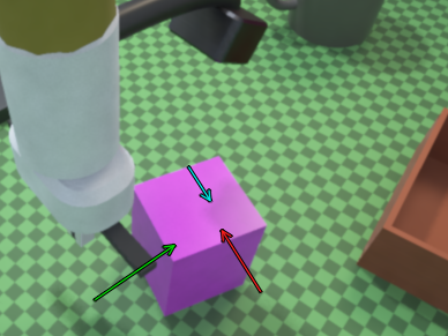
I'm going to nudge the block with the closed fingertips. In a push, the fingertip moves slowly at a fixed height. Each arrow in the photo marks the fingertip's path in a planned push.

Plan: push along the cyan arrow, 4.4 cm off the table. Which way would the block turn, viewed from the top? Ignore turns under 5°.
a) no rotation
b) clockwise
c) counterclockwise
b
